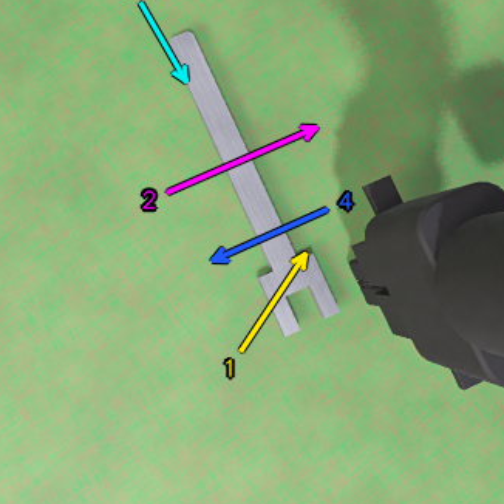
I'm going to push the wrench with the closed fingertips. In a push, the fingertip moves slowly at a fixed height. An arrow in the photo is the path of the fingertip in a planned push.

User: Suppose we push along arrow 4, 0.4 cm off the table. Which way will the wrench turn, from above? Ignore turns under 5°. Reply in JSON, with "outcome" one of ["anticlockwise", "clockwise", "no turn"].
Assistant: {"outcome": "clockwise"}

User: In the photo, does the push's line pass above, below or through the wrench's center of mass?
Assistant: Below it

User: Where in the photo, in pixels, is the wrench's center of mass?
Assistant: (249, 189)

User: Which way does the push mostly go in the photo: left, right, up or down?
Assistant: left

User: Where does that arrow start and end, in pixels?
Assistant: From (326, 209) to (213, 260)
